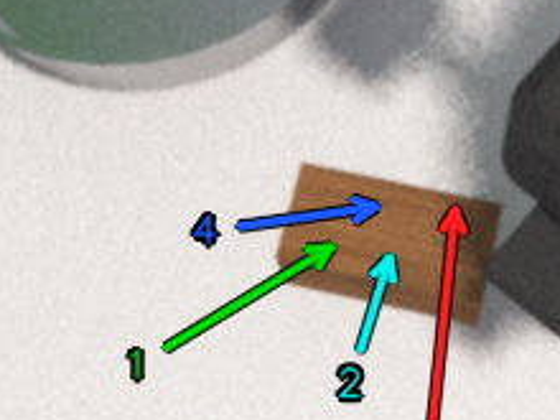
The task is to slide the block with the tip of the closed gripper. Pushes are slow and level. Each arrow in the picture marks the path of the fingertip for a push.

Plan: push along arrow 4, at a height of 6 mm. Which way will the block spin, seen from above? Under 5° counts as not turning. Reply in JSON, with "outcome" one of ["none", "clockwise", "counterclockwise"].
{"outcome": "clockwise"}
